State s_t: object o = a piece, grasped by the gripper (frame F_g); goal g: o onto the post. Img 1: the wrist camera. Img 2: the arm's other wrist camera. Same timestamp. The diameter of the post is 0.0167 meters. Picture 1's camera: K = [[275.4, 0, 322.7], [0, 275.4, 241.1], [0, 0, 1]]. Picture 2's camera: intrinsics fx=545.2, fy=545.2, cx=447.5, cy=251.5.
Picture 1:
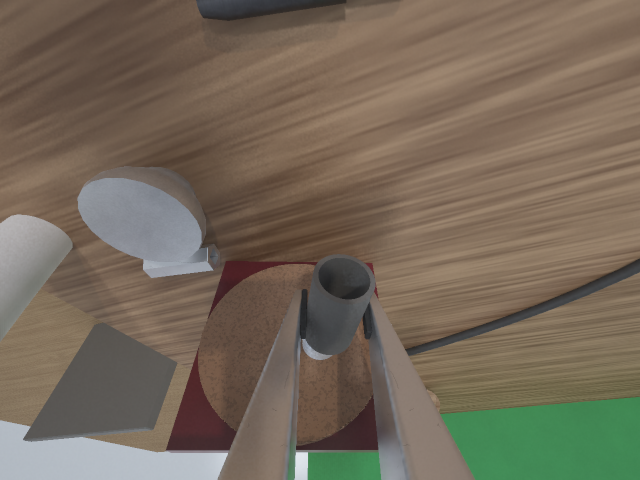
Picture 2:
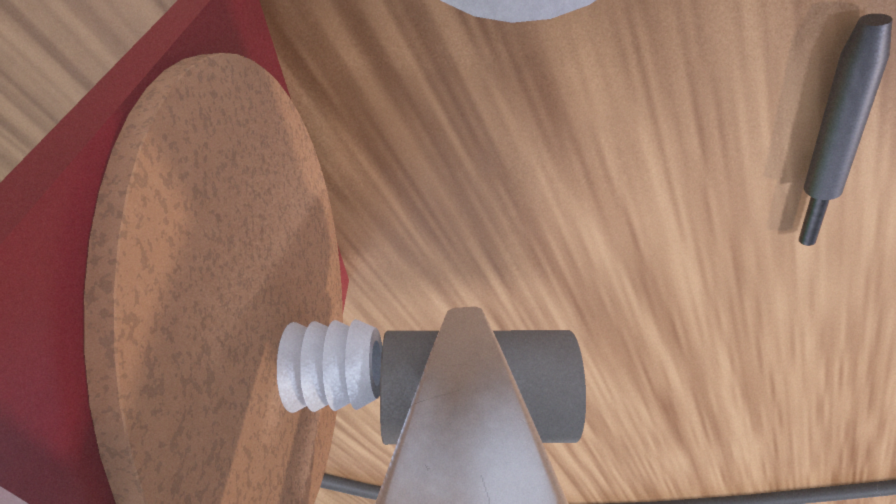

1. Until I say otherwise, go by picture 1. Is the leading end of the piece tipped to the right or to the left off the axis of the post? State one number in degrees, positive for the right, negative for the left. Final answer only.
-6.4

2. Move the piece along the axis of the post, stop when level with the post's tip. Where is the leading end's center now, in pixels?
(328, 332)

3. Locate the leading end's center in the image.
(328, 330)

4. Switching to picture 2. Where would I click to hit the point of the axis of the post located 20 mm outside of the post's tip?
(483, 358)

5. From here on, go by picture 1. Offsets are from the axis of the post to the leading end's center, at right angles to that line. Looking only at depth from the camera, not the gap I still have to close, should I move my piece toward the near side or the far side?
Toward the far side.

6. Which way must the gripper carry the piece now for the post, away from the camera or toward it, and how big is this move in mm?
Away from the camera, 3.1 mm.

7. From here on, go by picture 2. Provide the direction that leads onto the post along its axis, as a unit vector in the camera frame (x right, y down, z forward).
[-1.00, 0.06, 0.07]

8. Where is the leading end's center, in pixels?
(384, 386)

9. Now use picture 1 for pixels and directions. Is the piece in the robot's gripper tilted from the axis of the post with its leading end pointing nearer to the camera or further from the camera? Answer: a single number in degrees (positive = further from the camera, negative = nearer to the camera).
-2.2

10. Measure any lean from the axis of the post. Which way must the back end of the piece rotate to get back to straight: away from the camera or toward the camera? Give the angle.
Toward the camera, 2.2°

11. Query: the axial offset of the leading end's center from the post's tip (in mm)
1.3 mm

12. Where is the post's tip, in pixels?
(320, 324)

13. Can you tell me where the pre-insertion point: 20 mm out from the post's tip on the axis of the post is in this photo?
(322, 298)

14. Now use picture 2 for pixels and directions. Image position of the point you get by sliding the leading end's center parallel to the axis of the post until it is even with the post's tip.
(377, 386)

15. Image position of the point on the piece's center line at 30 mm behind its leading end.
(545, 385)

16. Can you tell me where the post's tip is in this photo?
(376, 362)
